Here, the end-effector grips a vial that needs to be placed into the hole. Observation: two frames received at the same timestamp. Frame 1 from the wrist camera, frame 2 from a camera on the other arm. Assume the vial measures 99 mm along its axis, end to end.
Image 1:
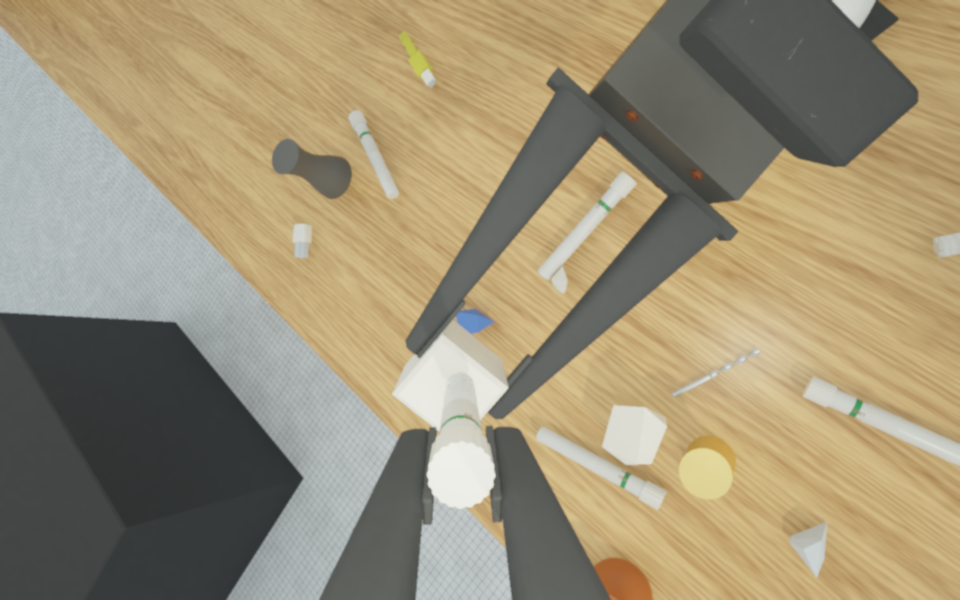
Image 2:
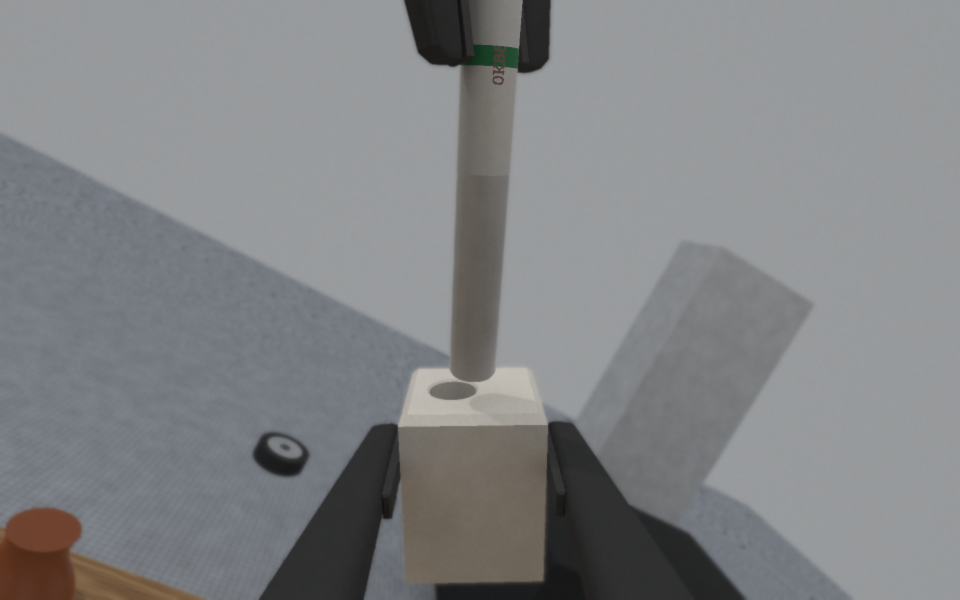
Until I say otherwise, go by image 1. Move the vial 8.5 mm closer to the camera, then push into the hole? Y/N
No. That move goes the wrong way. Swing the vial's back end 7 deg farther from the camera, pivoting on its leading end. Move the vial 8.5 mm farther from the camera. Then guide it straight in.
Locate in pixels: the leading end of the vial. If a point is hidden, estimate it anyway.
(460, 386)
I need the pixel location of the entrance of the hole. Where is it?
(459, 400)
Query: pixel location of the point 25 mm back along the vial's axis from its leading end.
(460, 400)
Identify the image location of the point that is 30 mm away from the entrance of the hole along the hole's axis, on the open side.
(457, 428)
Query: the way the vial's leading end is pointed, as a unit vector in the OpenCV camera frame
[-0.04, -0.03, 1.00]
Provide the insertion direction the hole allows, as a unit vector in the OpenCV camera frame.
[-0.01, -0.15, 0.99]
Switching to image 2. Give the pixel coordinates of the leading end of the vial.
(472, 371)
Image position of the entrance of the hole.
(452, 388)
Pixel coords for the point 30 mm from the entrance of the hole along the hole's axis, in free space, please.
(450, 278)
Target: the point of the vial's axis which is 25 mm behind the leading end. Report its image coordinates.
(477, 276)
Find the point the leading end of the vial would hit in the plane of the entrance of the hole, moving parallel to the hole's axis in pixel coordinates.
(472, 399)
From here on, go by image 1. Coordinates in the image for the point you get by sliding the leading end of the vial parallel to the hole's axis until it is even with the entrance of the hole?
(460, 380)
